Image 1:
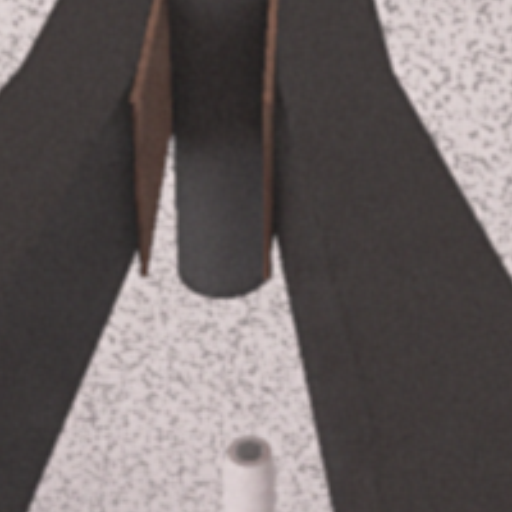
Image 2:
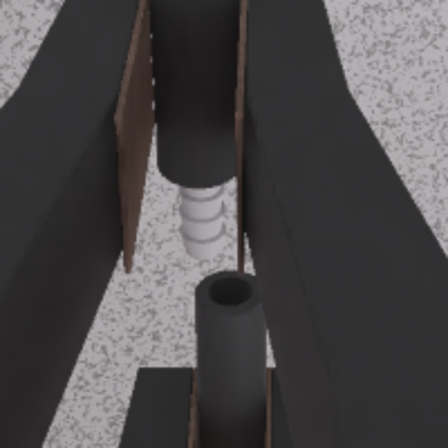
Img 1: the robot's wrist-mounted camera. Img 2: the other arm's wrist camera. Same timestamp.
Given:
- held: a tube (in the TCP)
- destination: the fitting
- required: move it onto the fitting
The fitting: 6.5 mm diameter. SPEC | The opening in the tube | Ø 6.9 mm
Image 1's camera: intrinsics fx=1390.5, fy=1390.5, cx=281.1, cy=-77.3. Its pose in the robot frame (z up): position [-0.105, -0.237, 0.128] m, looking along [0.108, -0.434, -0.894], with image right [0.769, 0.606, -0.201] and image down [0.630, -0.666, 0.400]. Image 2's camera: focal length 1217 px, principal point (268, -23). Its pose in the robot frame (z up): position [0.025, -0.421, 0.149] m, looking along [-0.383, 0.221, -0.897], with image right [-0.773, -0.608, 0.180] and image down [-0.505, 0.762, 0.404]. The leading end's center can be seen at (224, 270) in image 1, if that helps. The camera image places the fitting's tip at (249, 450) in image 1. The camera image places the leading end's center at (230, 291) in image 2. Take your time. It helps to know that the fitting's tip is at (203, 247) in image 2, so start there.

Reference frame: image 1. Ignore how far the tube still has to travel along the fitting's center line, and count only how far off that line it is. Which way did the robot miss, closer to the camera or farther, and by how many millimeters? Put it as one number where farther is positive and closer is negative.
+10.7 mm

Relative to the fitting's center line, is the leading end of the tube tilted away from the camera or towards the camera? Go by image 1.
away

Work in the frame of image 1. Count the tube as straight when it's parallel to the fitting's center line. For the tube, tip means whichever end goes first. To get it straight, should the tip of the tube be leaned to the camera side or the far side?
Lean it 3° to the camera side.
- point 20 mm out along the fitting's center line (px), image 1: (248, 306)
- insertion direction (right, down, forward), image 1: [0.00, 0.93, 0.37]
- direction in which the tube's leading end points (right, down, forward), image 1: [0.00, 0.91, 0.41]
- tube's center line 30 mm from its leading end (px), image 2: (232, 439)
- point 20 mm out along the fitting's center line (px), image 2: (206, 355)
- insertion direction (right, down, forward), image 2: [0.00, -0.89, -0.45]
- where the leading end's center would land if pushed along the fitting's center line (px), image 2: (228, 201)
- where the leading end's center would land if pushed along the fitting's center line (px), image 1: (226, 387)

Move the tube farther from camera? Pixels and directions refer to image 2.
No

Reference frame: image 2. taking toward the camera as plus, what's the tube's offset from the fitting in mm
-10.4 mm

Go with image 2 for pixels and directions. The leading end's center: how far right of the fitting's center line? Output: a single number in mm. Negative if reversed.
3.8

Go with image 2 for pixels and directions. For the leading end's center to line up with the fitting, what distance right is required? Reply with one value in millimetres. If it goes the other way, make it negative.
-3.8
